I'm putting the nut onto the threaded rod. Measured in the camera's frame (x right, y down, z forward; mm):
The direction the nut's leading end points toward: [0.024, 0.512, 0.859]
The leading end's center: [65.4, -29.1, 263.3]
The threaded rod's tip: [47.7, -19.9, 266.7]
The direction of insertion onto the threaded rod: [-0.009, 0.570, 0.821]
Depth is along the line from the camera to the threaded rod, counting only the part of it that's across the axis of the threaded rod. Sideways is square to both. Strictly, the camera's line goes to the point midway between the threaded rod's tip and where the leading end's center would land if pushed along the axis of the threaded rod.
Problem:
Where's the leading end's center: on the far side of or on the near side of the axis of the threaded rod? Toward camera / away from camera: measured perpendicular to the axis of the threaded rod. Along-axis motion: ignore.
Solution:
far side
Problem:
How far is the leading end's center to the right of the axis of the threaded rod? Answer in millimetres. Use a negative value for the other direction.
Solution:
+14.8
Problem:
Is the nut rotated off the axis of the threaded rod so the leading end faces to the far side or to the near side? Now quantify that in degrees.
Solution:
4.4° to the far side
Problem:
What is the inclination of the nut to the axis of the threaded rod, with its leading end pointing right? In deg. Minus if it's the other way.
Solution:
+0.5
